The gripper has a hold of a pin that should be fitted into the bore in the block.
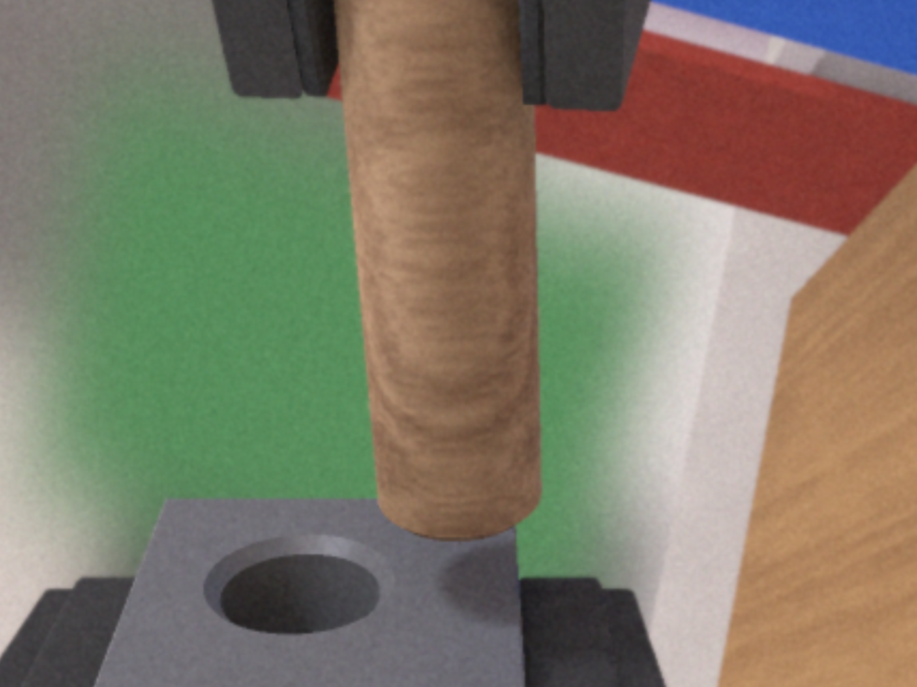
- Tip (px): (460, 505)
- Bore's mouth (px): (299, 581)
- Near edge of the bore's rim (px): (297, 625)
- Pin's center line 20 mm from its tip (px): (447, 260)
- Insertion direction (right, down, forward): [0.00, 0.87, 0.50]
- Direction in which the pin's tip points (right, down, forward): [0.04, 0.84, 0.53]
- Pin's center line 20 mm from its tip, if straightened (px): (459, 255)
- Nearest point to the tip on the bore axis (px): (293, 494)
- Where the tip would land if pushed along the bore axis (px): (460, 593)
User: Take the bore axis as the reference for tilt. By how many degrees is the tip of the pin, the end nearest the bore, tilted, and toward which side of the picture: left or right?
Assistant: 2.7° to the right
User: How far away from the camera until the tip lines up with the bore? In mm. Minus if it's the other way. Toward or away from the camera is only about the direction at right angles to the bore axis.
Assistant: 2.7
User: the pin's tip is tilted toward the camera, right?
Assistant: no
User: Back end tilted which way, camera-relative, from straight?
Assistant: Toward the camera.
